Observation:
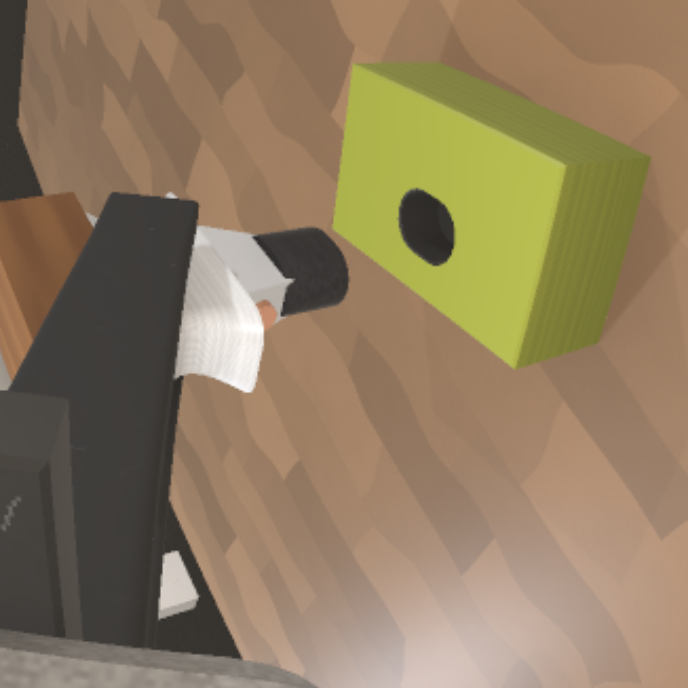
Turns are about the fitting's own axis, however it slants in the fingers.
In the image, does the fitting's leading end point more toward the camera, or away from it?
away
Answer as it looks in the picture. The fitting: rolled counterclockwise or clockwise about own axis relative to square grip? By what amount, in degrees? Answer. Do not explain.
5° clockwise
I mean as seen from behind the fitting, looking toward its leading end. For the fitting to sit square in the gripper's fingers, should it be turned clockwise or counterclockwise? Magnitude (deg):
5° counterclockwise
